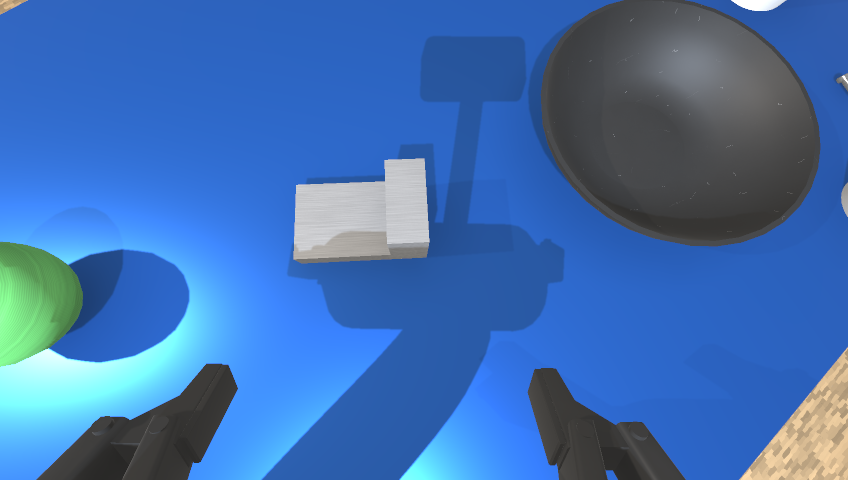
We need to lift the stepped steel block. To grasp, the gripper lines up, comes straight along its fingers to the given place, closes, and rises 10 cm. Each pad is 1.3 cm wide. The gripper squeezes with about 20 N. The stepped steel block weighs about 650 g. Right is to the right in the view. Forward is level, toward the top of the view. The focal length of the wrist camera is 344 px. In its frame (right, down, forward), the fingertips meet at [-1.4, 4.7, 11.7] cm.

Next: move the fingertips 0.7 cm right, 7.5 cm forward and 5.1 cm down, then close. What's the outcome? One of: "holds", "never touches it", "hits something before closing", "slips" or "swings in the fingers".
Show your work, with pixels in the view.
Open fingertips: [313, 211] and [501, 215]
Their height above the table: 3.9 cm
Way in: clear.
The fingers overlap it by 1.3 cm from their tips.
Width at the pads: 2.2 cm
Once gripped, the pads press on it about 5° from head-on.
Weight: about 650 g
Center of mass: [377, 217]
The pads can hold that.
Answer: holds

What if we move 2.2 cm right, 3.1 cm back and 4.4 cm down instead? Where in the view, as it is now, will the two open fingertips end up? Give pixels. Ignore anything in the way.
[325, 434] and [550, 436]

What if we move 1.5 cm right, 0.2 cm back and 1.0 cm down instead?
[288, 377] and [561, 381]

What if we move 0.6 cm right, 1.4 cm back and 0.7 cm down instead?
[255, 415] and [543, 418]

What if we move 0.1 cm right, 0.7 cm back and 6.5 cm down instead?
[298, 372] and [492, 374]

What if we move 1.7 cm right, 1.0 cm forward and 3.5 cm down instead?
[317, 339] and [541, 343]

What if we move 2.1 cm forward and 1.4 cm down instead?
[259, 314] and [515, 319]

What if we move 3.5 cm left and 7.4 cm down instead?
[238, 355] and [423, 358]

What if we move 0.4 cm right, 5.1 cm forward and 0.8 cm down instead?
[272, 237] and [525, 242]
